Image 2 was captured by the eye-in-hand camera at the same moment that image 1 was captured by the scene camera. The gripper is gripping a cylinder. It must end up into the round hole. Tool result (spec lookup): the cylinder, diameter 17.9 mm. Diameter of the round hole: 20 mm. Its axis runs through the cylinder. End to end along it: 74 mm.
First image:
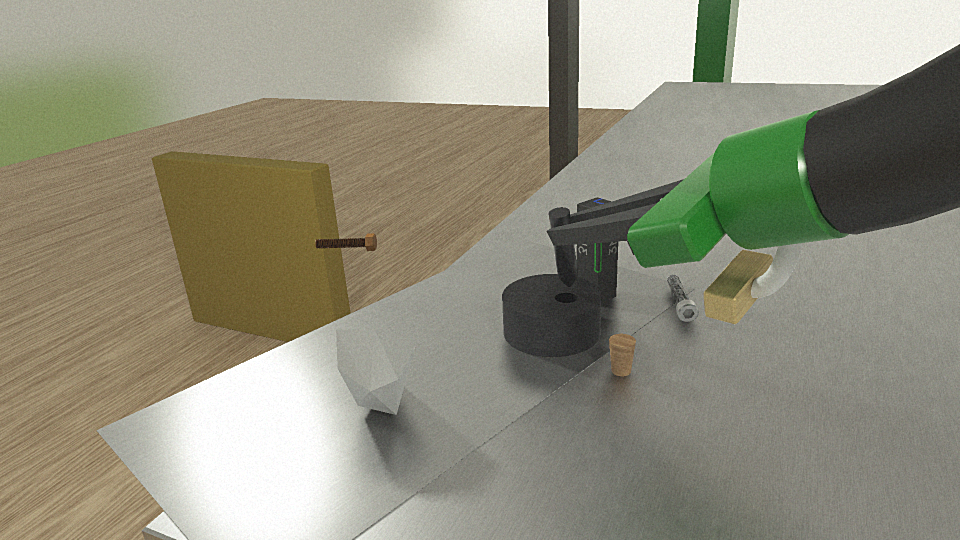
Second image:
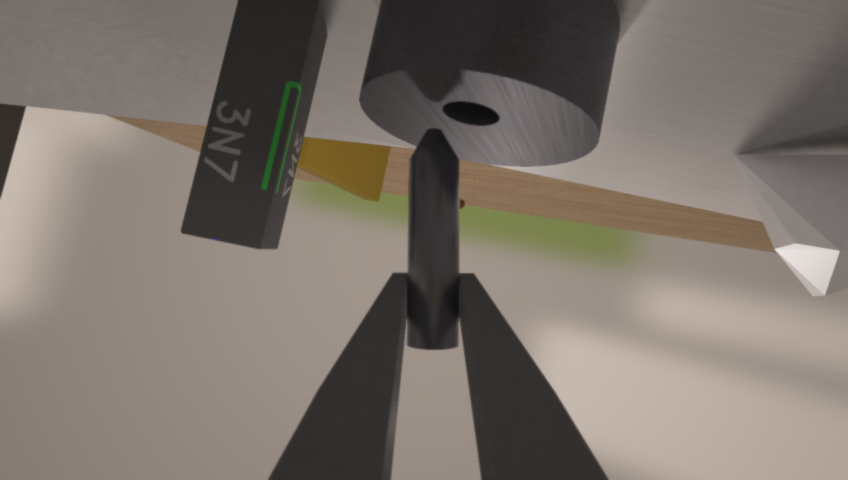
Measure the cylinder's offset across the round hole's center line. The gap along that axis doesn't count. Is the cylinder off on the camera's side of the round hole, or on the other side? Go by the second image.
the other side
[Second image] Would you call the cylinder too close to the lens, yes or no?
No
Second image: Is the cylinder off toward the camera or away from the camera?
away from the camera
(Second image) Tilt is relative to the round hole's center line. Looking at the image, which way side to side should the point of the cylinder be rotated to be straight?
Right
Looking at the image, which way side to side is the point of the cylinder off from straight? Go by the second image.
Left
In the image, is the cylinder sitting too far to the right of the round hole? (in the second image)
No
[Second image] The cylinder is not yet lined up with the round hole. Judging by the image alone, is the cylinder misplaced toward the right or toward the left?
Toward the left
